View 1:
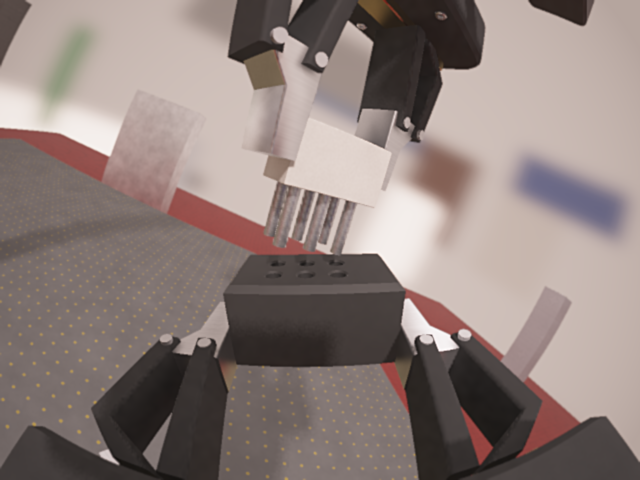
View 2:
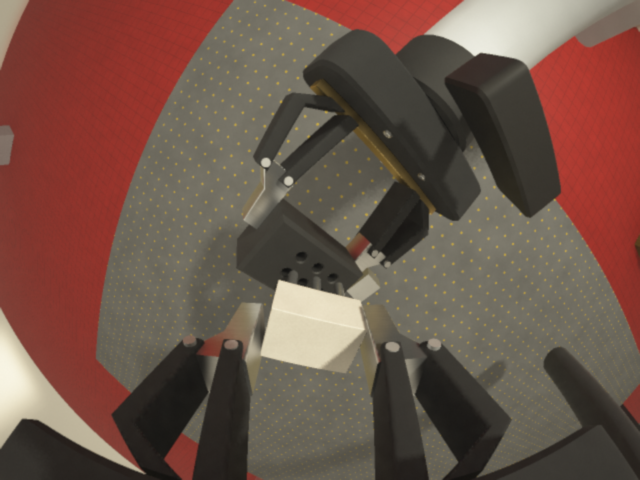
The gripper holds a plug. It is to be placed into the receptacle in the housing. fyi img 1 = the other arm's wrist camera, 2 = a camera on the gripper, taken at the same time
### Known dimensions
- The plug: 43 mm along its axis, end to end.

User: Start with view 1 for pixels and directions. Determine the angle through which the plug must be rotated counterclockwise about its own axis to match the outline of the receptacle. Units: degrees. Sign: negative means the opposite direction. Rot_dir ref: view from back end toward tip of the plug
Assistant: -26
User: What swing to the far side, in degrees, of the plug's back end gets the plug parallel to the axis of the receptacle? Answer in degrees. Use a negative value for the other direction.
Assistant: -1
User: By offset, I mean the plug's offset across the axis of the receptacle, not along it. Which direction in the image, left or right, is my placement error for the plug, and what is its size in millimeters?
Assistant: Left, 1.2 mm
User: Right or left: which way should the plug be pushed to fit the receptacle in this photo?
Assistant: It should be pushed to the right.
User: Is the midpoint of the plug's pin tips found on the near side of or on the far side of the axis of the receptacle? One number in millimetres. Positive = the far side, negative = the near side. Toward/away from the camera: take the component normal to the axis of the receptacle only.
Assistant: 2.5
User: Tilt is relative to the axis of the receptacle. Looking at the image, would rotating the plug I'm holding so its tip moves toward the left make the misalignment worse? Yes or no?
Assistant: Yes
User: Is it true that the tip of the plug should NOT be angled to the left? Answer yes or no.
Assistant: yes
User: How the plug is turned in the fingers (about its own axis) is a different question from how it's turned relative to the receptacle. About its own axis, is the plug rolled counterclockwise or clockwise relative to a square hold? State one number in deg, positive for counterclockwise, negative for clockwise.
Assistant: -15
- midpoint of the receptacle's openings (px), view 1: [306, 268]
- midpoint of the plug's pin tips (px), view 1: [302, 244]
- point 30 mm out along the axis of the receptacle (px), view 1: [304, 190]
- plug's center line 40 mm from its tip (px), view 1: [331, 143]
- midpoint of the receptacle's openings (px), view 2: [310, 275]
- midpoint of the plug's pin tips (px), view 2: [312, 290]
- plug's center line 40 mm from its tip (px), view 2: [312, 339]
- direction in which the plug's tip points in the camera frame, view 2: [-0.02, -0.33, 0.95]
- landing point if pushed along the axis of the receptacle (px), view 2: [309, 280]
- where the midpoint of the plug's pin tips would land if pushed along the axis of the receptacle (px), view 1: [303, 266]
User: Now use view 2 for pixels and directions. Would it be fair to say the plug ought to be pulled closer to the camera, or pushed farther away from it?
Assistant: pulled
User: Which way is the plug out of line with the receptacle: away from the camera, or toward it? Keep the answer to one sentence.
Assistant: It is out of line away from the camera.
